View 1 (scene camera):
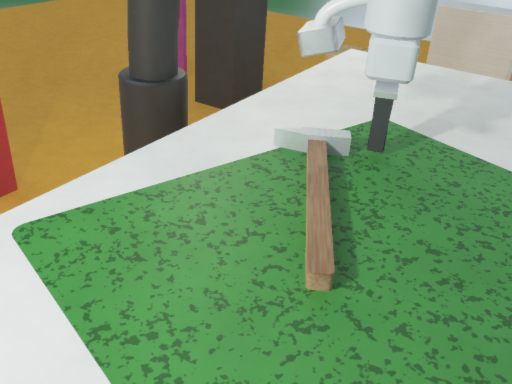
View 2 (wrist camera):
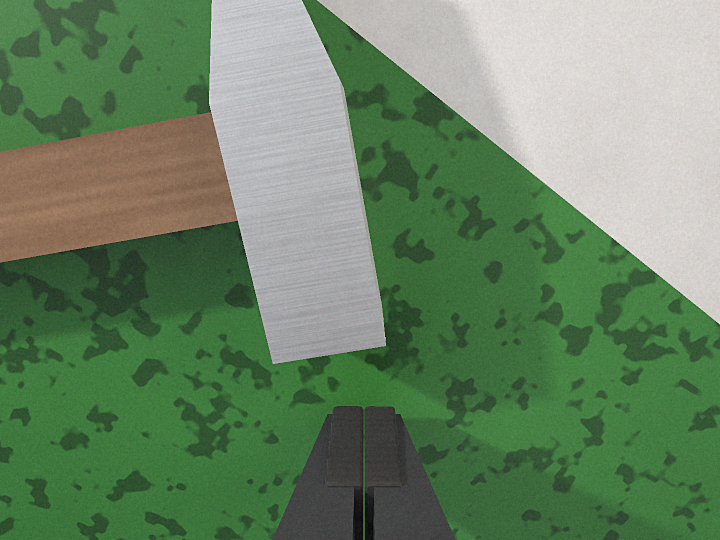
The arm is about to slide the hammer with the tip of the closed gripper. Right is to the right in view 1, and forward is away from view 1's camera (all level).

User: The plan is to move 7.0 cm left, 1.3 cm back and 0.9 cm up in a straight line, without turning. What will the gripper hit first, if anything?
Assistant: The hammer
